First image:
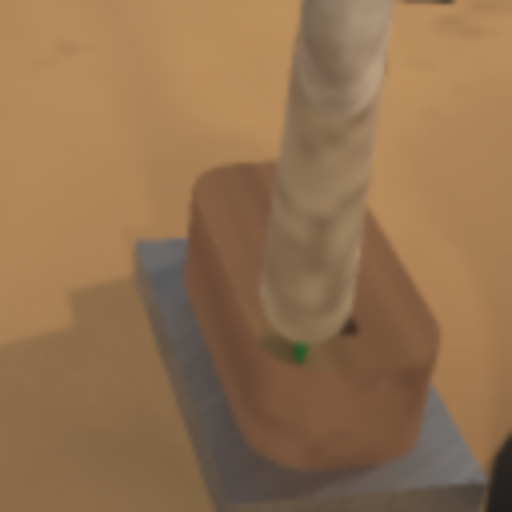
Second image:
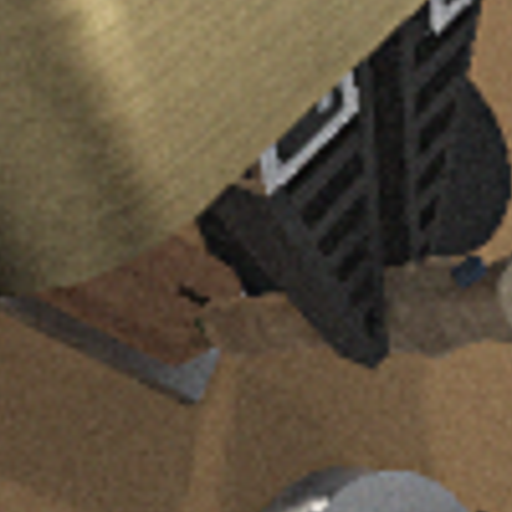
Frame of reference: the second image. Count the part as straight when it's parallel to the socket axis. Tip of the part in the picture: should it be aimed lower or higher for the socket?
lower
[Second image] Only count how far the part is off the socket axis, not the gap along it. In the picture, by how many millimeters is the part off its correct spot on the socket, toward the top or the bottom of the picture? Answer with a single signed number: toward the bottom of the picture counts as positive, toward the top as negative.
+7 mm
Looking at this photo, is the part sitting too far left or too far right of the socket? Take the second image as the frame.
It's sitting too far right.
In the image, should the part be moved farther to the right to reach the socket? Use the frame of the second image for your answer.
No
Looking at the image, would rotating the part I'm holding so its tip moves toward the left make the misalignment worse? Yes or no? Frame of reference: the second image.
Yes
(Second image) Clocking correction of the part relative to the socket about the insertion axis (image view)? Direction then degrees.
CCW 18 deg
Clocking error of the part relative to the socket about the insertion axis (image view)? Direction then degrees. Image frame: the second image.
CW 18 deg
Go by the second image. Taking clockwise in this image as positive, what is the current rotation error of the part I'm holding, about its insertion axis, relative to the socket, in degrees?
+18°
